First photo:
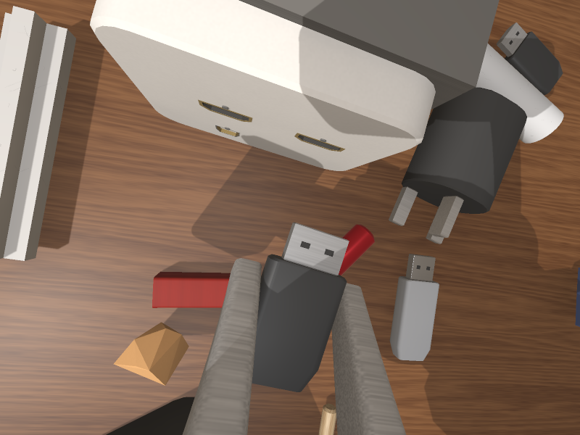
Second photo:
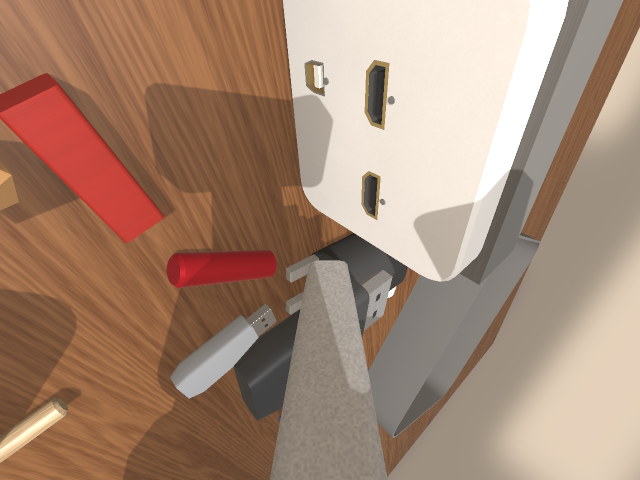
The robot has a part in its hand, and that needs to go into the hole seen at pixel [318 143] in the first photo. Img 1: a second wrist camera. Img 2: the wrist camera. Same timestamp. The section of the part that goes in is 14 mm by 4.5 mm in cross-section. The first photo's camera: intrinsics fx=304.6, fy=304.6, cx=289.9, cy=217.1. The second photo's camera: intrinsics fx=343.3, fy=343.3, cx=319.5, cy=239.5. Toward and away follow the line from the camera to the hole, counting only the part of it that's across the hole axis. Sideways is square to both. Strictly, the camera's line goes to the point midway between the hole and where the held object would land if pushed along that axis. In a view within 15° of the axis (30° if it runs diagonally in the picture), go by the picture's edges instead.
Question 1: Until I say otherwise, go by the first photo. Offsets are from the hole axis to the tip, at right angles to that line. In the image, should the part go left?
Yes

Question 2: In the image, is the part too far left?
No

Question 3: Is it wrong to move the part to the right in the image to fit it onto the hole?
Yes

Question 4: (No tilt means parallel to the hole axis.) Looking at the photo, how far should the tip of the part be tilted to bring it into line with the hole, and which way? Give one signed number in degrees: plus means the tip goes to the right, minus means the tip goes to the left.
-2.9°

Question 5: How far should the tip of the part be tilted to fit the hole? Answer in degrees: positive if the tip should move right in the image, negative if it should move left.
-2.9°

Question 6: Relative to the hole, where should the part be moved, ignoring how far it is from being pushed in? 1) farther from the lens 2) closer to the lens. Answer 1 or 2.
1
